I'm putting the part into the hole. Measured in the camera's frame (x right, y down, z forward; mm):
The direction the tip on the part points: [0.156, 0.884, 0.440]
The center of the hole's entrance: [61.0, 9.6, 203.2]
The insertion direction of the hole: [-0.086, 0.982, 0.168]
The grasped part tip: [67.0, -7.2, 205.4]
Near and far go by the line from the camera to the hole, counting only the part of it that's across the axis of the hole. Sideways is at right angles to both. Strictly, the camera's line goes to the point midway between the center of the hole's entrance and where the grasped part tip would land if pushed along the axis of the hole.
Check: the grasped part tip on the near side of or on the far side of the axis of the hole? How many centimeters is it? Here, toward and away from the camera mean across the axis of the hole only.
0.62 cm to the far side
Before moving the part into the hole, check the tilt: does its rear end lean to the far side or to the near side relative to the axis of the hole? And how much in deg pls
20.3° to the near side
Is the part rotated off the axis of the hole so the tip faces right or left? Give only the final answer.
Right
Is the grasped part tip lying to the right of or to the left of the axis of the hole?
Right
